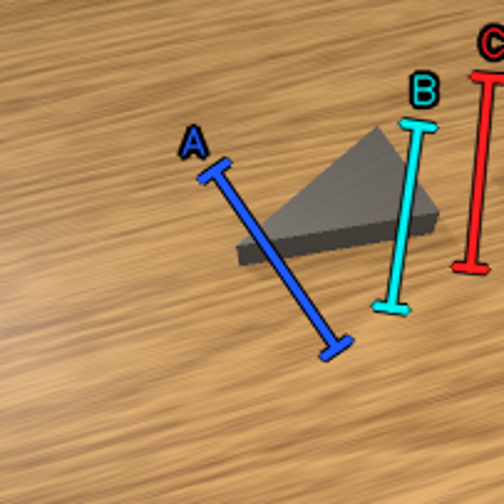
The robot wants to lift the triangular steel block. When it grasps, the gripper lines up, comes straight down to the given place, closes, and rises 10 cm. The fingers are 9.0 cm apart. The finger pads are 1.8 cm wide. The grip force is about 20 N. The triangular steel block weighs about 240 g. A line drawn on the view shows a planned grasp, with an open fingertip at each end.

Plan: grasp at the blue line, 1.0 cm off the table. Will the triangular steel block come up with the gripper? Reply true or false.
true
